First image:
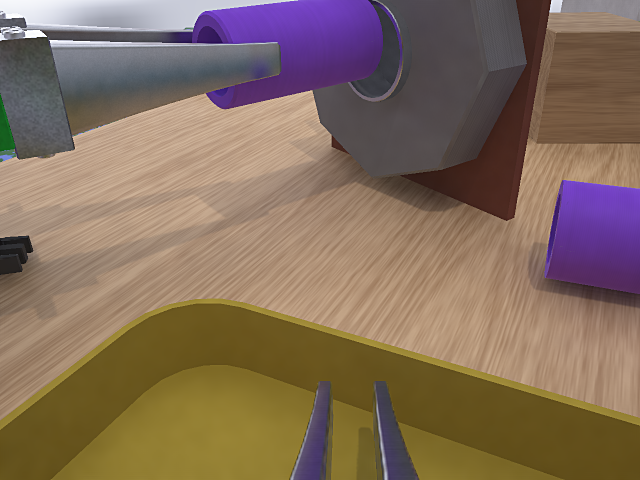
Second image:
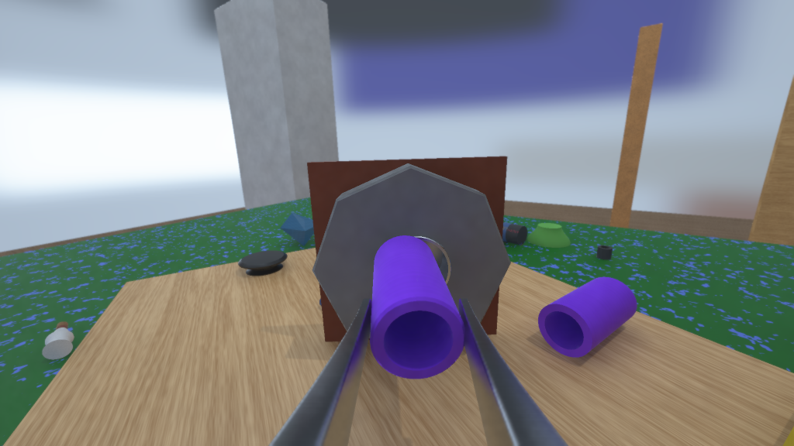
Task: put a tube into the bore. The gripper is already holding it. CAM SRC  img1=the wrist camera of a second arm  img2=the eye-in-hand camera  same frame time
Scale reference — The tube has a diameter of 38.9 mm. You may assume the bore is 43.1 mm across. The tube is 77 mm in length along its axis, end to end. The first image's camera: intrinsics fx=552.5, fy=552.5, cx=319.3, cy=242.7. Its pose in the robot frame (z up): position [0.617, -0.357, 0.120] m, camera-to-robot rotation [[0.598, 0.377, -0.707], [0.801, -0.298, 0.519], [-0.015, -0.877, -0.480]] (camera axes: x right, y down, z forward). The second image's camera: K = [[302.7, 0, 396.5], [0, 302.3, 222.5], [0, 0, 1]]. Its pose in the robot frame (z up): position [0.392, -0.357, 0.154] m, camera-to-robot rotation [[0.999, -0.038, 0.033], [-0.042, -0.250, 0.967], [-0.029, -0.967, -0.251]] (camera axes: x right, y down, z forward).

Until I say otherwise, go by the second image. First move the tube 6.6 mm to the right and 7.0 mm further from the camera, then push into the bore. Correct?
Yes. It's already straight, so go ahead.
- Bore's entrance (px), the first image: (368, 52)
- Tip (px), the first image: (355, 37)
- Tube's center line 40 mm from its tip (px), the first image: (286, 49)
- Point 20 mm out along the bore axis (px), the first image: (335, 57)
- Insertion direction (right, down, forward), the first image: [0.81, -0.29, 0.51]
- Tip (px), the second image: (404, 264)
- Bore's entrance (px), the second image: (415, 270)
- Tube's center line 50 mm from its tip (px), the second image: (411, 305)
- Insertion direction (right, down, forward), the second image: [-0.03, -0.25, 0.97]
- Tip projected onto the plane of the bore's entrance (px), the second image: (404, 262)
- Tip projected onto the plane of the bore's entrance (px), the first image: (359, 37)
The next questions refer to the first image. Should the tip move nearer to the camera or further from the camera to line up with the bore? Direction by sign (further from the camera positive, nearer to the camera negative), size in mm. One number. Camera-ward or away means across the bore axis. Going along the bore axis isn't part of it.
-6.2
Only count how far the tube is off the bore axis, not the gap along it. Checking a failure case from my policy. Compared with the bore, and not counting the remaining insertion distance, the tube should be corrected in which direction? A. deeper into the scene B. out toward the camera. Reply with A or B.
B
